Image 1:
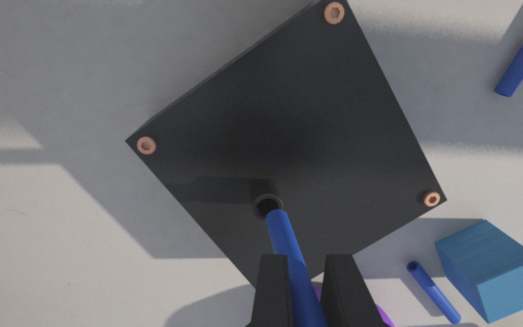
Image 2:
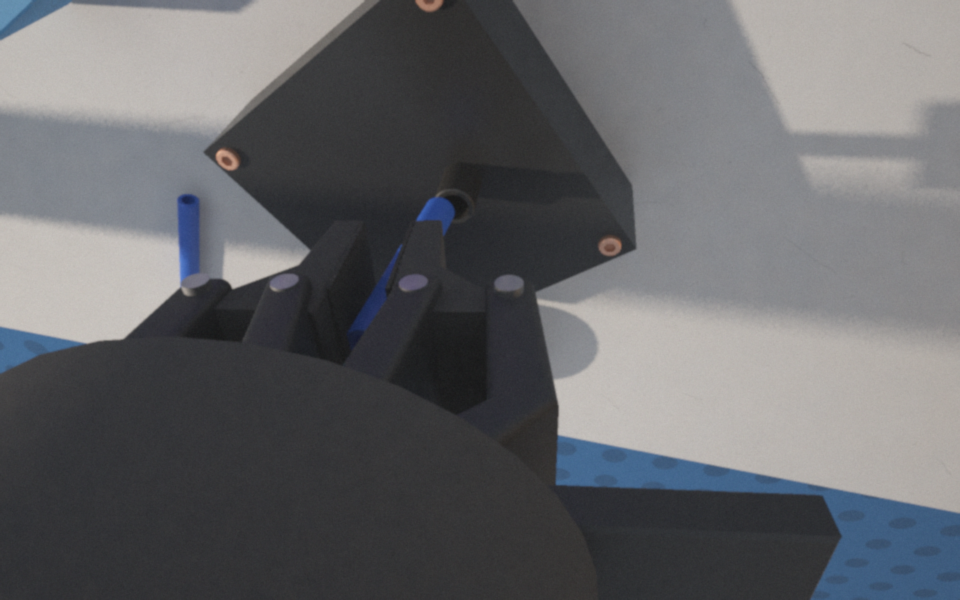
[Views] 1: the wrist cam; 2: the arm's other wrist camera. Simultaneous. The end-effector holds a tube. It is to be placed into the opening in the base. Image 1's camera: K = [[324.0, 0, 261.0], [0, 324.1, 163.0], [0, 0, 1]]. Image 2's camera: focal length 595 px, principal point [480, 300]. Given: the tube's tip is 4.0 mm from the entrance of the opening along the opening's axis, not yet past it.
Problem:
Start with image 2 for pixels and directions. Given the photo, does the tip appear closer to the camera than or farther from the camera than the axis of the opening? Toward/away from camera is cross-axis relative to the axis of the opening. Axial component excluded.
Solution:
Closer
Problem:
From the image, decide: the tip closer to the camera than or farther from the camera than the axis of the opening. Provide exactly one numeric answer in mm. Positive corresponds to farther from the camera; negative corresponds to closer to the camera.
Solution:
-0.8
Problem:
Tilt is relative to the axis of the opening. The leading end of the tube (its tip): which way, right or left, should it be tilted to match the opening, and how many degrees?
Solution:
Left, 6°
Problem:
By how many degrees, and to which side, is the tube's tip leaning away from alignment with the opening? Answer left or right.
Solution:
6 degrees, right
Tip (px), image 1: [276, 218]
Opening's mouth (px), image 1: [267, 208]
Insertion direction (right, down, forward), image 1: [-0.07, -0.35, 0.93]
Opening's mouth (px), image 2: [453, 207]
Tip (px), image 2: [440, 210]
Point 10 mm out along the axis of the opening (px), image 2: [446, 231]
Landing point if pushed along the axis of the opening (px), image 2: [443, 201]
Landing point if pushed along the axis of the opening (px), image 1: [275, 212]
